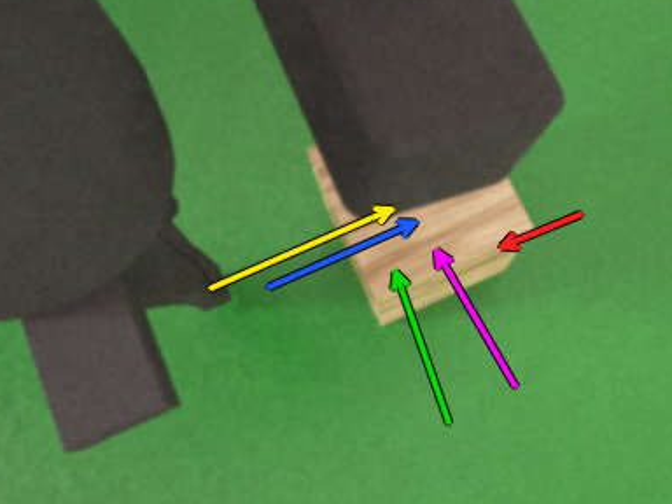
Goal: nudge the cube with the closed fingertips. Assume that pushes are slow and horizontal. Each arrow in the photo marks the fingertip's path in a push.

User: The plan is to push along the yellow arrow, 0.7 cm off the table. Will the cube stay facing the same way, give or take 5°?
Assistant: No
